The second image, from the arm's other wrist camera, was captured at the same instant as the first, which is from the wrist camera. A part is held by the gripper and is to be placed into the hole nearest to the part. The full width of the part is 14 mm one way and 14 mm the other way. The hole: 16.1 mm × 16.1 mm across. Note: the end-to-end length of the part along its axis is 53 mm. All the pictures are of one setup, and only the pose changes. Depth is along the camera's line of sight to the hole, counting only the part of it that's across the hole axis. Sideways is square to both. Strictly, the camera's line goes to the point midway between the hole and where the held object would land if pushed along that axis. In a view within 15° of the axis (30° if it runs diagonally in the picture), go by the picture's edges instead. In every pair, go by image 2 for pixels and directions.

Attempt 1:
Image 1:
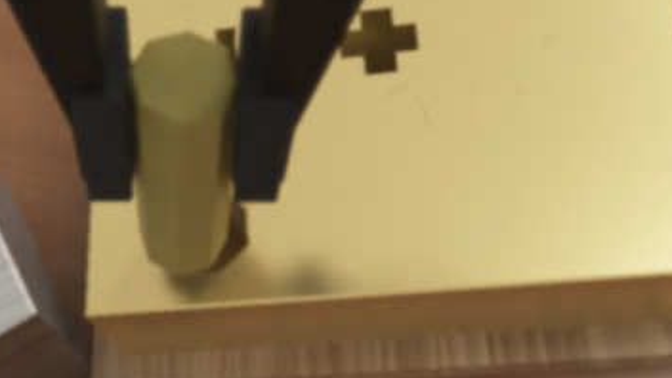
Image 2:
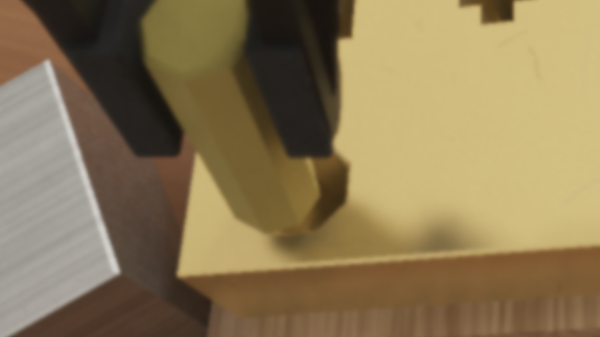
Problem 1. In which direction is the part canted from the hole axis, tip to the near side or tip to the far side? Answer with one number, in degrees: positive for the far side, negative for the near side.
+9
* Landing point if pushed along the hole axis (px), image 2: (287, 204)

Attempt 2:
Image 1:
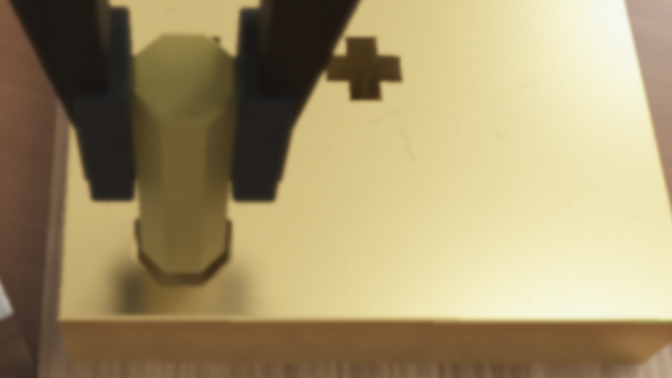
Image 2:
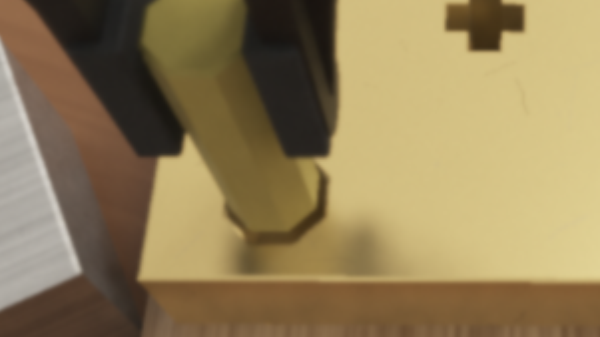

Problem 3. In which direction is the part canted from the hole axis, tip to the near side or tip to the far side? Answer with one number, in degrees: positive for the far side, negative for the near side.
0

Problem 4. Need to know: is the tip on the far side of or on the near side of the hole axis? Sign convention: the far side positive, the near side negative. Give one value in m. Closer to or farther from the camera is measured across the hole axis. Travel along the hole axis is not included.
0.0000
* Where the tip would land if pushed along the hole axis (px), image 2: (277, 196)

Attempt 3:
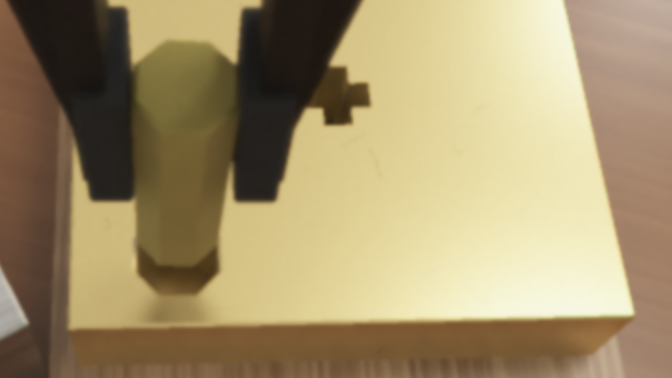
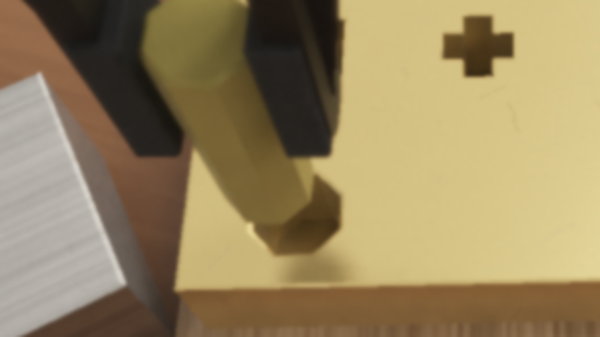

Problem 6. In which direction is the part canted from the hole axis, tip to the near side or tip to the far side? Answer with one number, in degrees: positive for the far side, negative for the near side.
+3

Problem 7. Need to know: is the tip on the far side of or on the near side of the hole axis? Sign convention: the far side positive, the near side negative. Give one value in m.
-0.0042
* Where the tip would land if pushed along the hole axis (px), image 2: (294, 236)

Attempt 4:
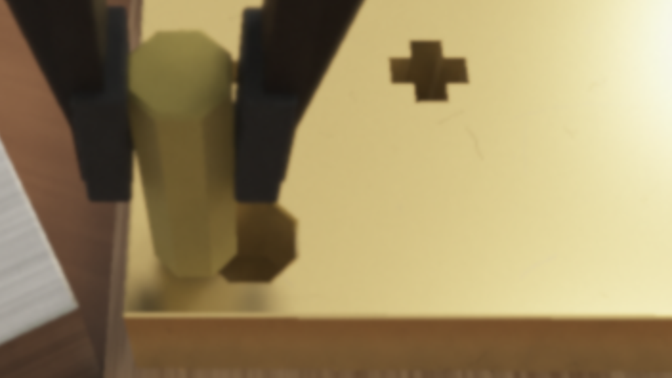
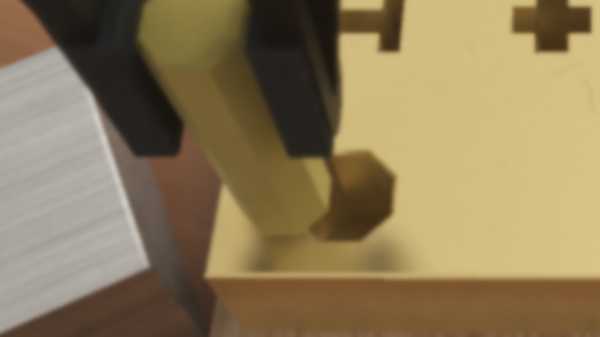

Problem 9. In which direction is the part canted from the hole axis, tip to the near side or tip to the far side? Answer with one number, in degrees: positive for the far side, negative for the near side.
+2
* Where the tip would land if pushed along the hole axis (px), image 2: (288, 198)

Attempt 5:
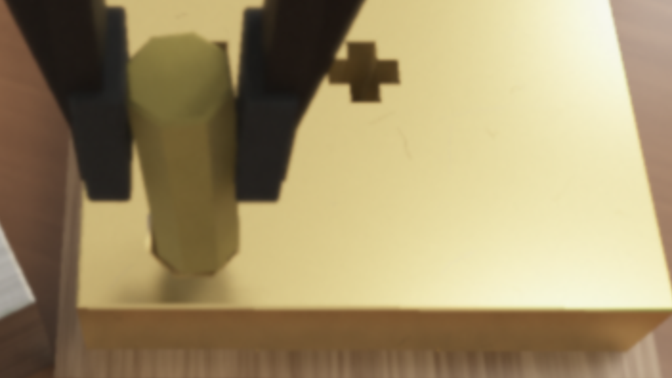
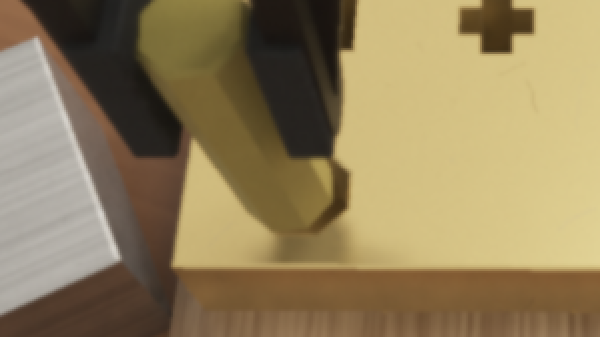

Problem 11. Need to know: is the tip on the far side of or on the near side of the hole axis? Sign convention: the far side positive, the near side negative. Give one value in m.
-0.0052
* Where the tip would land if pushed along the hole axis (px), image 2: (301, 219)

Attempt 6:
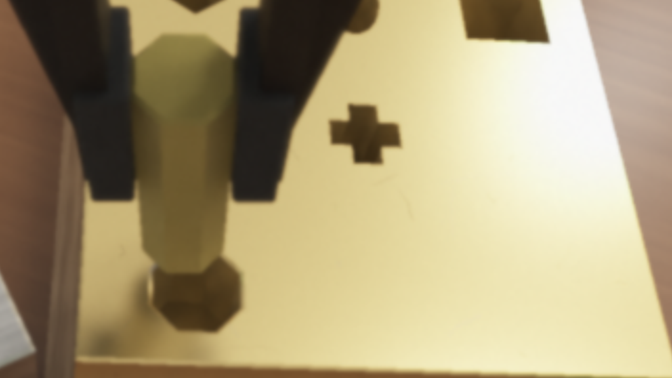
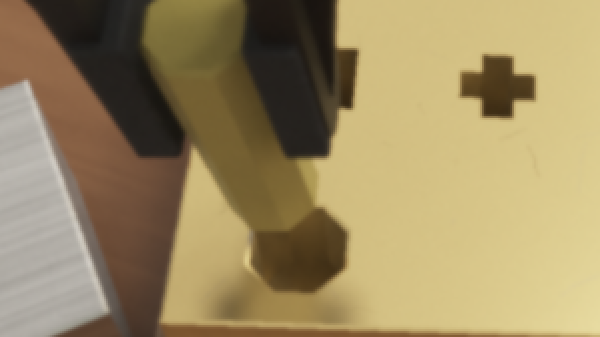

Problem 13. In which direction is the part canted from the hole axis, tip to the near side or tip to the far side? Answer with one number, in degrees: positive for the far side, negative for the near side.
+4

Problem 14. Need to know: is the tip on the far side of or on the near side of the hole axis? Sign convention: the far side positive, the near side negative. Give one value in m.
+0.0051
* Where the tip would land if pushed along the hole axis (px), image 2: (280, 223)
